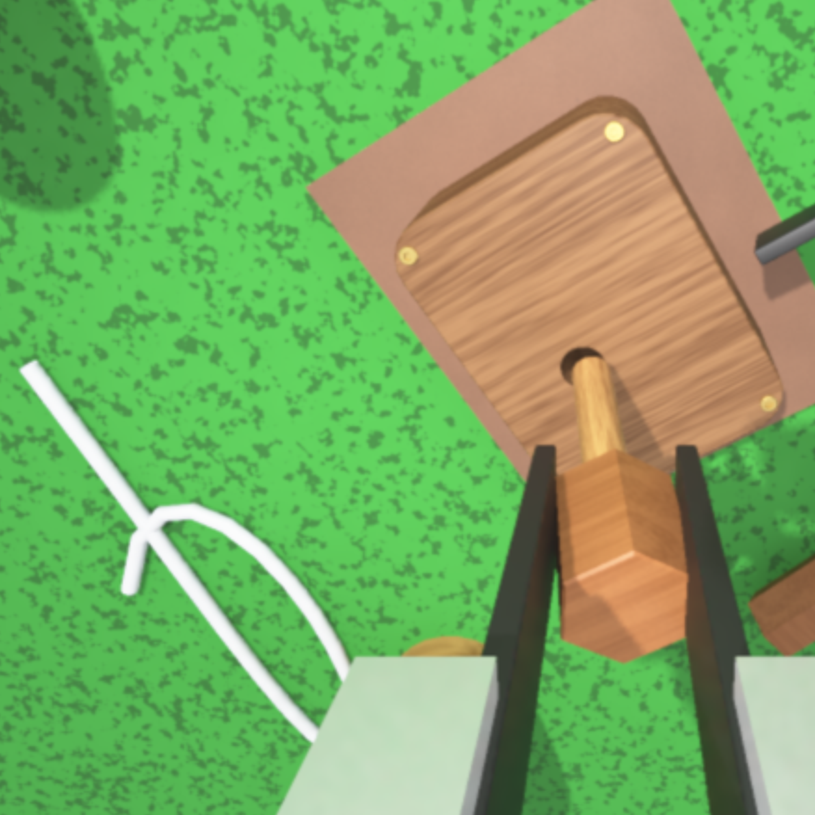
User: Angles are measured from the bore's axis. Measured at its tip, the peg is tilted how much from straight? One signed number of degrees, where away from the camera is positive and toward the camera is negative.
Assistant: -3°

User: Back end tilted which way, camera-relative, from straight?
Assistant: Away from the camera.

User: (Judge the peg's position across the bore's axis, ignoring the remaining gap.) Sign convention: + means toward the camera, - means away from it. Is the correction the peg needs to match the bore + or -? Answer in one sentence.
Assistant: The correction is -.

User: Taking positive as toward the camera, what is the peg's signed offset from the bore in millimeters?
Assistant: +1.4 mm

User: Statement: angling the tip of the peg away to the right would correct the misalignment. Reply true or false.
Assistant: true

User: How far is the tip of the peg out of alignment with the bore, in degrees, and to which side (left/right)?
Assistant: 6 degrees, left

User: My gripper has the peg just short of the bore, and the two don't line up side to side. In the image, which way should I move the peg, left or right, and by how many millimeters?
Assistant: Left, 2.1 mm
